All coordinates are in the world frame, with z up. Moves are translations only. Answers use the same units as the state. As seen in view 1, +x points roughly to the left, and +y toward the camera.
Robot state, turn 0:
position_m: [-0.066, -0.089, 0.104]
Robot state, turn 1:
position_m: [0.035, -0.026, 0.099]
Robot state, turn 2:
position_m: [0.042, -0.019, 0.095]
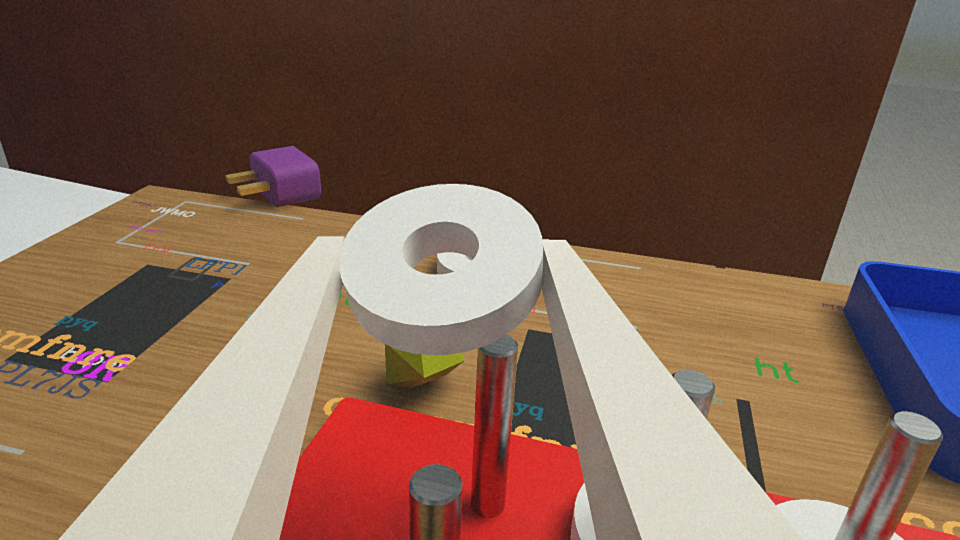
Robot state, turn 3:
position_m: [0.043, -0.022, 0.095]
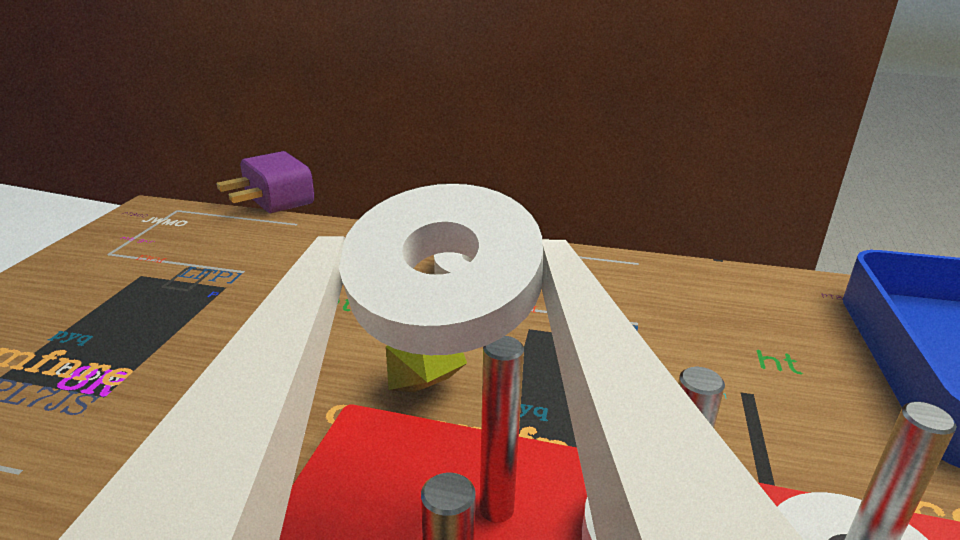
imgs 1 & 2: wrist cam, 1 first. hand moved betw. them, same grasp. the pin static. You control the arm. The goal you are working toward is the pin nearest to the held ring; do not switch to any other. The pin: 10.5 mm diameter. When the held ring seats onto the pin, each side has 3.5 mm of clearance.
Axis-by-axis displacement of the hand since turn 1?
[0.008, 0.004, -0.004]
